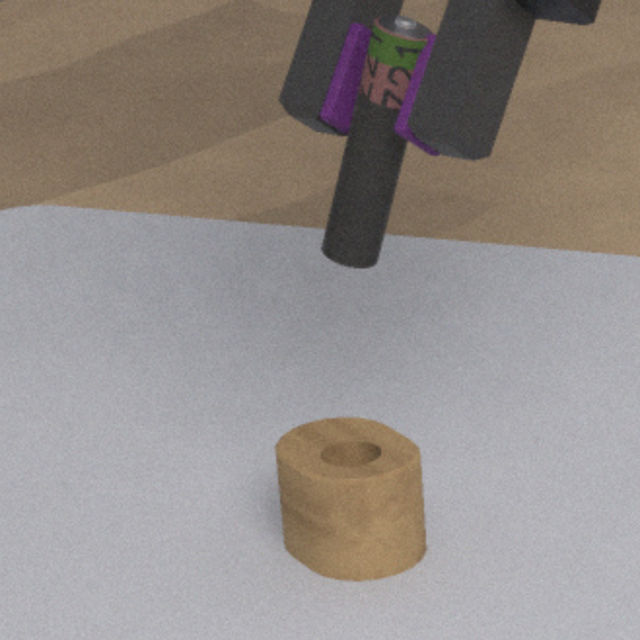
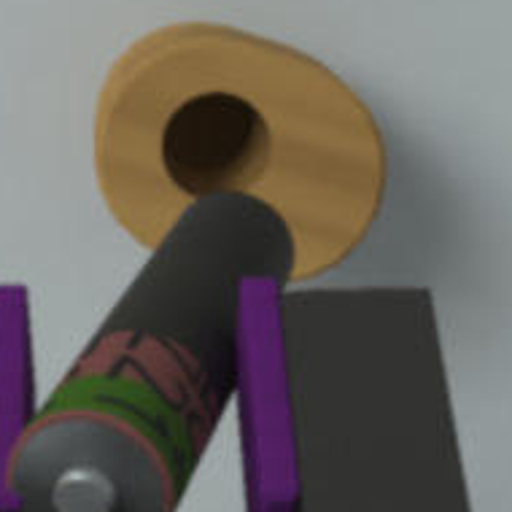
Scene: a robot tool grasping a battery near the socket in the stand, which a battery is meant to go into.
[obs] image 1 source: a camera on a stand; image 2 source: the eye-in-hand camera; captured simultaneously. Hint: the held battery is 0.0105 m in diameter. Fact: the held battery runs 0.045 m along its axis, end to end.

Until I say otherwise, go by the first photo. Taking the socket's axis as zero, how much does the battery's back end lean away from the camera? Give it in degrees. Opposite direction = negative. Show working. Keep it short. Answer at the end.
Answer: If it were straight, the battery would be seen about 71° from end-on
It's seen about 66° from end-on
Its back end leans 71 - 66 = 5° towards the camera, so its tip points away from the camera
=> -5
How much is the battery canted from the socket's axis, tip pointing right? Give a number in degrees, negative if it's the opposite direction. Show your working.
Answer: Tip at [349, 256]
30 mm back along its center line: [386, 102]
If it were straight, that would be at [336, 93]
The difference has a component of 48.5 px right
At about 5.74 px/mm, that's 48.5 / 5.74 = 8.4 mm
Its back end leans asin(8.4 / 30) = 16° that way, so its tip points left
=> -16
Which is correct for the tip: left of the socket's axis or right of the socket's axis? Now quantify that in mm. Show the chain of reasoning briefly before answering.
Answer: Tip at [349, 256], socket at [351, 453]
Gap along the axis ≈ 38.7 mm
Pushed straight in, it lands at [364, 450]
Its miss has a component of 13.1 px right
Scale that way ≈ 5.3 px/mm
Offset = 13.1 / 5.3 = 2.5 mm
=> Right, 2.5 mm
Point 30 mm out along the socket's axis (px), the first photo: [339, 304]
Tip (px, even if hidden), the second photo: [233, 249]
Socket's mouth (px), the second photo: [216, 147]
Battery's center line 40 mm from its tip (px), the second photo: [105, 462]
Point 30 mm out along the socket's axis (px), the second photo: [239, 202]
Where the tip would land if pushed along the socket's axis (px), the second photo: [204, 169]
